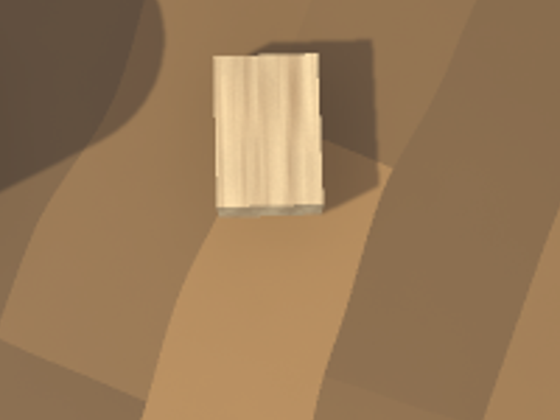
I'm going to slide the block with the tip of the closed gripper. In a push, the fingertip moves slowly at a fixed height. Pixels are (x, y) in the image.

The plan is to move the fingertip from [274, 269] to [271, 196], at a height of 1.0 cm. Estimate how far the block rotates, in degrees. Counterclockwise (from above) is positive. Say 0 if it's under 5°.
0
